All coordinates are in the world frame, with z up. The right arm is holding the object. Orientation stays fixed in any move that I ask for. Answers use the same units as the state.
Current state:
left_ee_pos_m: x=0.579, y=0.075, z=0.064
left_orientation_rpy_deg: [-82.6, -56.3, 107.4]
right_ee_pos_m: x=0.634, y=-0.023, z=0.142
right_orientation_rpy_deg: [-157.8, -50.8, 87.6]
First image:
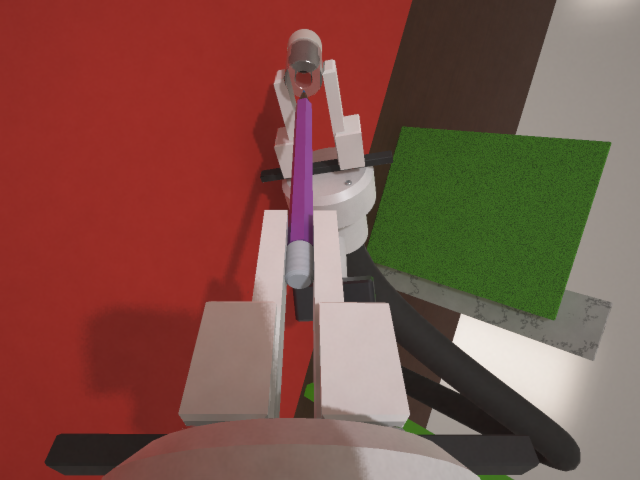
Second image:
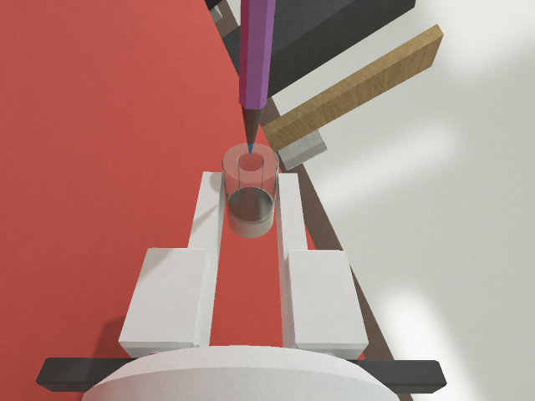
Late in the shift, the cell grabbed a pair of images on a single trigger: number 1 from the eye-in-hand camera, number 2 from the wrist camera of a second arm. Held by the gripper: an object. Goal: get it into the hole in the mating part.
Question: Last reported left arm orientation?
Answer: [-82.6, -56.3, 107.4]
